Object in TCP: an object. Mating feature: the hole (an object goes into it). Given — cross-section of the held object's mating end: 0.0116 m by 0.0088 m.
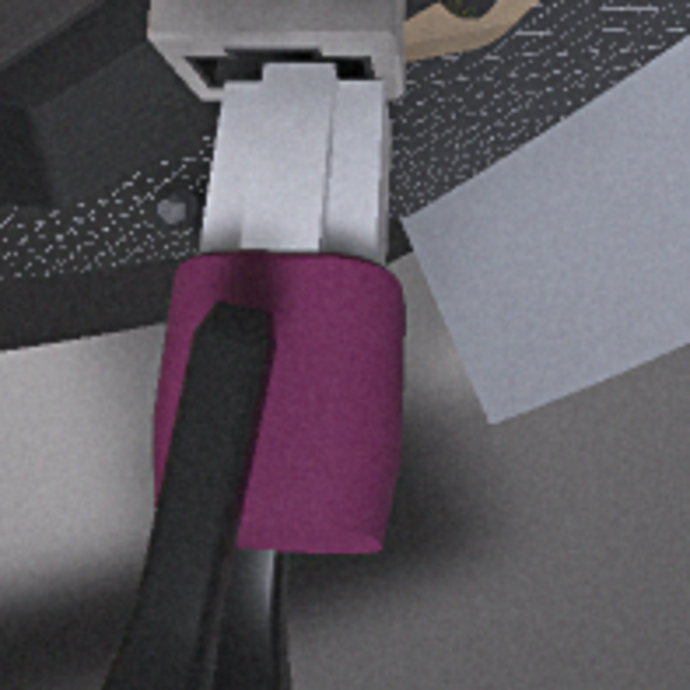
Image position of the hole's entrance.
(284, 73)
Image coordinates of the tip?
(310, 103)
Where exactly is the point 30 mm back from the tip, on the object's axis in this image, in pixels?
(273, 504)
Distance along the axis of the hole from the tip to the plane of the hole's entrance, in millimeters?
2 mm
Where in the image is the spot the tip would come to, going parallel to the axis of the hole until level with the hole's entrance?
(311, 80)
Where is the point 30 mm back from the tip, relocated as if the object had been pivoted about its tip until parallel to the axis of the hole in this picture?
(302, 508)
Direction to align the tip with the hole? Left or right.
Left
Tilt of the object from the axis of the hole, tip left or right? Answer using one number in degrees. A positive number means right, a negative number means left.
3.5
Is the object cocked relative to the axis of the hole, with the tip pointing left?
No
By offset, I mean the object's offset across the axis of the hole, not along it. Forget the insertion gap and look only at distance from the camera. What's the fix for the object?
Move it toward the camera.
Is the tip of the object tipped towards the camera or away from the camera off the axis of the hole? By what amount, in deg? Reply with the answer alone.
Away, 18.6°
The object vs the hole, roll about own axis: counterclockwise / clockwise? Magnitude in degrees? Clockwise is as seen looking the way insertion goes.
Counterclockwise, 1.9°
